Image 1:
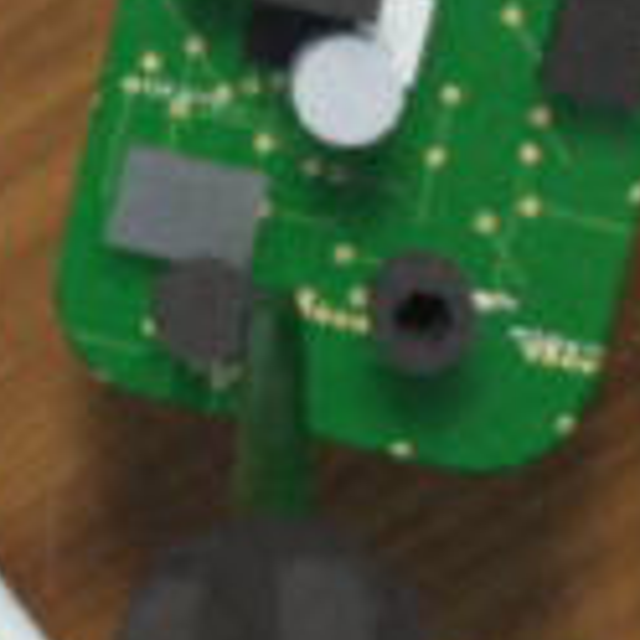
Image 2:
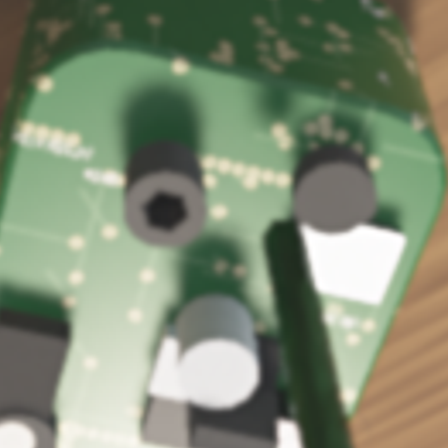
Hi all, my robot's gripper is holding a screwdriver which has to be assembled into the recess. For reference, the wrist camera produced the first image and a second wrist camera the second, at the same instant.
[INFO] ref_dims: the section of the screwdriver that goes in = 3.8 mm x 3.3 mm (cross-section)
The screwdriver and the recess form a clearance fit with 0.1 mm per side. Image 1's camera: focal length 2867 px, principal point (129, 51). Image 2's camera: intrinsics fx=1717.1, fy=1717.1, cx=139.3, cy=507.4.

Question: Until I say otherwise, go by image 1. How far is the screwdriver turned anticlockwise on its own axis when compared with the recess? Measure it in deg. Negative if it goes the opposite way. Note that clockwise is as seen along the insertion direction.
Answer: +17

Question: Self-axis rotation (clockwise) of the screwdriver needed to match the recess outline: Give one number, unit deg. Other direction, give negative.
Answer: +17

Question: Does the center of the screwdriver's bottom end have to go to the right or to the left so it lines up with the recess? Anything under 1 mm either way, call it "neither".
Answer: Right

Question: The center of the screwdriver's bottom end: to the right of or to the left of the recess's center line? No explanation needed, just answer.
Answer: Left

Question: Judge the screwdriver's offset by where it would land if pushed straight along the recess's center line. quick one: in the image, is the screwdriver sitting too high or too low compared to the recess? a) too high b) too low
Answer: a

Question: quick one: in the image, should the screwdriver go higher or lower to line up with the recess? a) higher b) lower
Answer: b

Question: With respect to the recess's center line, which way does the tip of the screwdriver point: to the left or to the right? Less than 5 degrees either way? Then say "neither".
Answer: neither

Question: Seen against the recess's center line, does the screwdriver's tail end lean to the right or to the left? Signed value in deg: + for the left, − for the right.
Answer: +2
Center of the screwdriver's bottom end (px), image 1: (273, 309)
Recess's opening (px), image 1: (423, 318)
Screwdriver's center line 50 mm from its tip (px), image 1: (272, 533)
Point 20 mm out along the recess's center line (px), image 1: (450, 389)
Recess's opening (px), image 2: (165, 211)
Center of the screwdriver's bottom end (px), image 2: (283, 234)
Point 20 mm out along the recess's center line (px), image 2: (170, 351)
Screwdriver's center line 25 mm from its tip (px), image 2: (320, 417)
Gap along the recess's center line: 1.8 mm
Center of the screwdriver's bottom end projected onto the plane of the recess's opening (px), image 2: (282, 223)
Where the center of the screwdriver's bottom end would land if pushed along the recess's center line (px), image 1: (272, 303)

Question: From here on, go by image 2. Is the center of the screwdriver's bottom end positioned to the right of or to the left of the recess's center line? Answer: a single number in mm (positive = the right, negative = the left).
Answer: +9.3

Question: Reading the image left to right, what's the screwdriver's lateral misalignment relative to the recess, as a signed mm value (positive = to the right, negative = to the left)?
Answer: +9.3 mm
